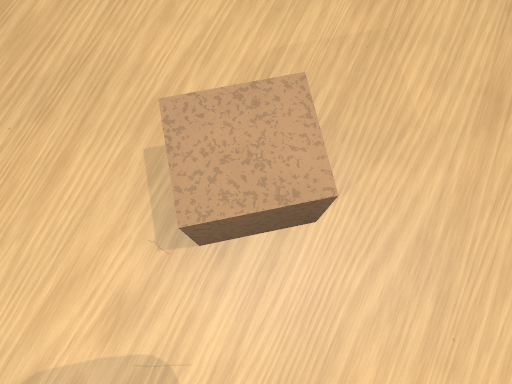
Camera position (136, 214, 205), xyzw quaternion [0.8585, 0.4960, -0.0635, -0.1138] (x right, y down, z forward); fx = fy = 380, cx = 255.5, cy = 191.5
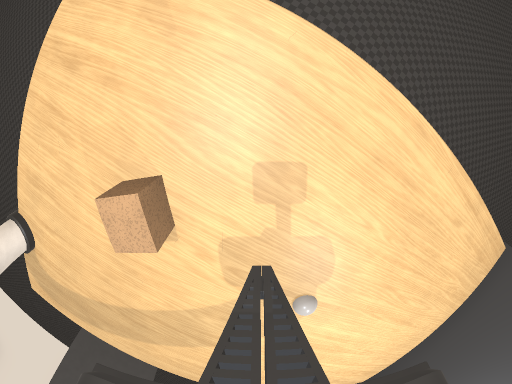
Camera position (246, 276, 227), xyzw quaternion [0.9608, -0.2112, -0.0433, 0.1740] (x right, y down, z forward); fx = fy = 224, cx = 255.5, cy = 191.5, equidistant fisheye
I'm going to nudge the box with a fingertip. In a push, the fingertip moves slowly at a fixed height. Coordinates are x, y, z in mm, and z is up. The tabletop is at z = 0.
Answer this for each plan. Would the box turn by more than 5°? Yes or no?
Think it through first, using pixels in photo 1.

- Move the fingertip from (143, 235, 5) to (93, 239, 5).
Center of mass: (246, 167)
Path: (297, 284) to (256, 198)
The line of the push goes through the center of mass.
That leaves almost no lever to turn it.
Answer: No
